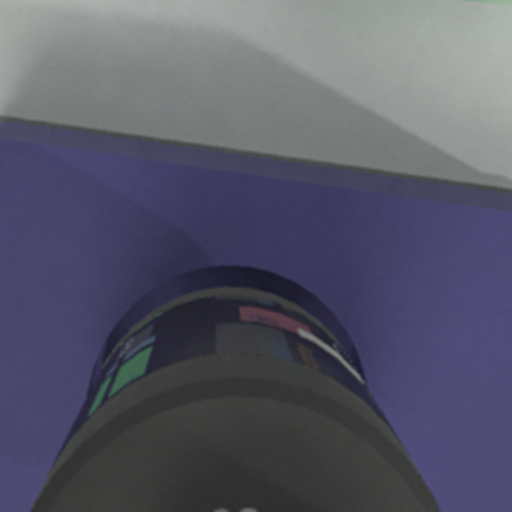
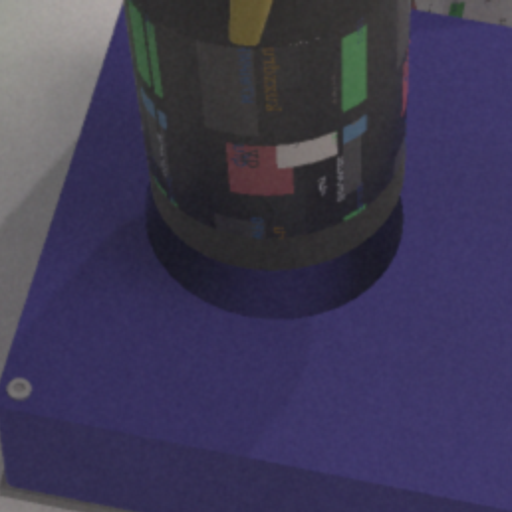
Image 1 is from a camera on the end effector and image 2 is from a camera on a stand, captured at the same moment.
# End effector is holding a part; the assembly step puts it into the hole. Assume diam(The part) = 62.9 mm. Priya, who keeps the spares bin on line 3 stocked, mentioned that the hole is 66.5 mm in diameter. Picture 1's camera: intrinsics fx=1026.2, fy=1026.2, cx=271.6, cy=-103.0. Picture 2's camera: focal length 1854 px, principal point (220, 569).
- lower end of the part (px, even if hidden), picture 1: (227, 437)
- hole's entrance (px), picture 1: (228, 412)
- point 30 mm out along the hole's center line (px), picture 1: (226, 465)
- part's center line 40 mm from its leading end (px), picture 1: (229, 499)
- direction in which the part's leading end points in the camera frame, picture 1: [-0.05, 0.23, 0.97]
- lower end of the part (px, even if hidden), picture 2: (277, 174)
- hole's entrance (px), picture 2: (273, 212)
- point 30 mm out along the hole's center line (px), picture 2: (280, 134)
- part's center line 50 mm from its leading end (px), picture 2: (268, 26)
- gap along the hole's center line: 1.50 cm
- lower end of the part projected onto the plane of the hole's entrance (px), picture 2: (274, 212)
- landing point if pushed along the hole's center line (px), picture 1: (228, 413)
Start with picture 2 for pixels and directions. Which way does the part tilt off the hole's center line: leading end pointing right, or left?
right
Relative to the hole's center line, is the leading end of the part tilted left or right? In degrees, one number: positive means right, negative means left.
5.6
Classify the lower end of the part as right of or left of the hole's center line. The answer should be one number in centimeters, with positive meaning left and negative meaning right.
0.00
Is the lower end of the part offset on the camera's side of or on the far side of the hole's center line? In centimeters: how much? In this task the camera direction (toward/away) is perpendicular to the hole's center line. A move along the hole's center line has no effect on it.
0.00 cm
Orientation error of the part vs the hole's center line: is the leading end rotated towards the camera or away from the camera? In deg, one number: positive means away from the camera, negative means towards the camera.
-1.2
